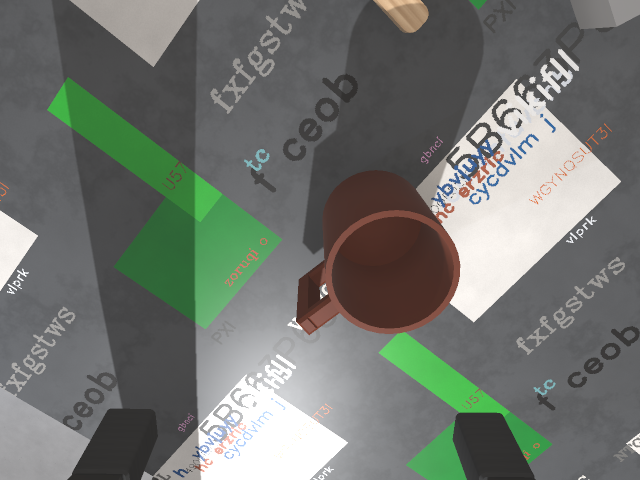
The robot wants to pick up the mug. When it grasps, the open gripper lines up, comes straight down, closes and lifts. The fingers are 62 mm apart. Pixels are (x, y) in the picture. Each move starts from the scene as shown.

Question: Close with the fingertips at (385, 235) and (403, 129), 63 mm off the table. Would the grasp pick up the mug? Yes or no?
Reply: Yes

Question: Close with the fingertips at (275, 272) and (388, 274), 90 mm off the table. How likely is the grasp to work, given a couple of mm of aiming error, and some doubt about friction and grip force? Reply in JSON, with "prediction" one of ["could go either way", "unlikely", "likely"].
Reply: {"prediction": "could go either way"}

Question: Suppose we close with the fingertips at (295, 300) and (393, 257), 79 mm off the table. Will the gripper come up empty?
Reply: No

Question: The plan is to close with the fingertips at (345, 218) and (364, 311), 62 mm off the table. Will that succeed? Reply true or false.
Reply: false

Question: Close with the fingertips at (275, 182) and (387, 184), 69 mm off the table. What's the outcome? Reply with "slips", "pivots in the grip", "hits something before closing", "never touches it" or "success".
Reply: never touches it

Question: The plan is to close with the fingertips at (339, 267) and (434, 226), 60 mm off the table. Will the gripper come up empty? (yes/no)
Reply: yes

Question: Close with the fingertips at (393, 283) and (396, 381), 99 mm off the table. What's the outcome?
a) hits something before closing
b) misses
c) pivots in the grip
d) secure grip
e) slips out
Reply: b
